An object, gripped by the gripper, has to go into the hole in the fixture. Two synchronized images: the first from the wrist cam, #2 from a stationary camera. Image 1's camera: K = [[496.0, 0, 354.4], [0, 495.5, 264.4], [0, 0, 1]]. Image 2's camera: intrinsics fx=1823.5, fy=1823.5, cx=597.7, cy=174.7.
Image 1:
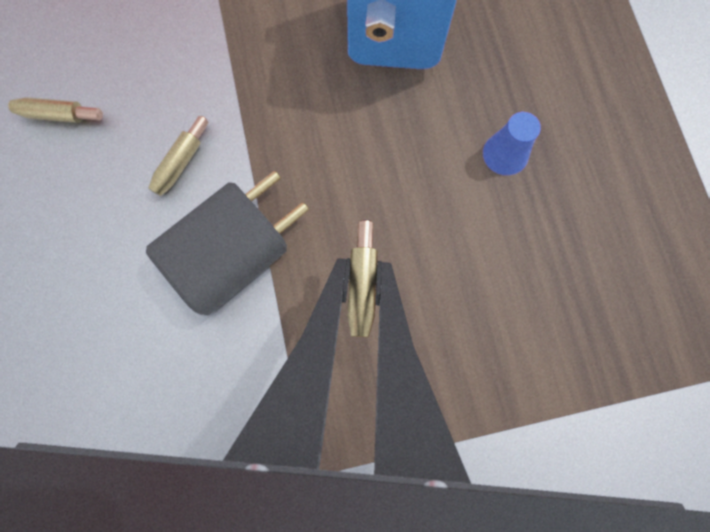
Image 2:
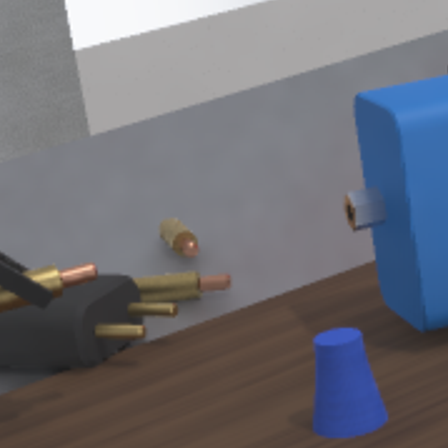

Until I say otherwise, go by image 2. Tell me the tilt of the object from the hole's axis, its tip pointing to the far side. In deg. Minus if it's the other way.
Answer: 1.4

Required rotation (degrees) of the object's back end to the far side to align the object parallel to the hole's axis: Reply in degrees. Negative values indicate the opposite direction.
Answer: 1.4
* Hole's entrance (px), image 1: [379, 32]
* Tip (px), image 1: [365, 221]
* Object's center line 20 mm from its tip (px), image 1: [363, 275]
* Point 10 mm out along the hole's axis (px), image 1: [377, 54]
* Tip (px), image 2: [95, 270]
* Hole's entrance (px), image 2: [349, 212]
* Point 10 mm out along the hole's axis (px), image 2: [318, 219]
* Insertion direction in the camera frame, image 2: [0.89, -0.21, 0.40]
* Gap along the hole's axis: 78.3 mm
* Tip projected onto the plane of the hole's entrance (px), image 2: [350, 212]
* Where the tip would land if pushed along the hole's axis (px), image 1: [382, 32]
